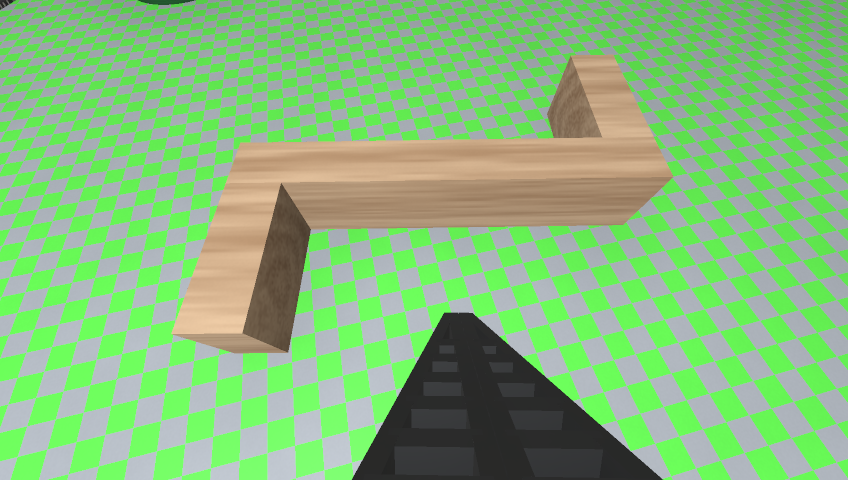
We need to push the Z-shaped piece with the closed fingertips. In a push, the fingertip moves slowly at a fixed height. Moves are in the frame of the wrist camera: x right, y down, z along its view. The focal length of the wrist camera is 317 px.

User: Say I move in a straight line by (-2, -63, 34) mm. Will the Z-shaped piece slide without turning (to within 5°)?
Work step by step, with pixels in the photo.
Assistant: The push goes from (458, 318) to (445, 154).
In the photo, it goes mostly up.
The center of mass is at (445, 186). Projected to the push's height, it's at (446, 175).
The push's line passes through the center of mass.
Pushing up, through the center of mass, slides it with almost no turn.
Answer: Yes
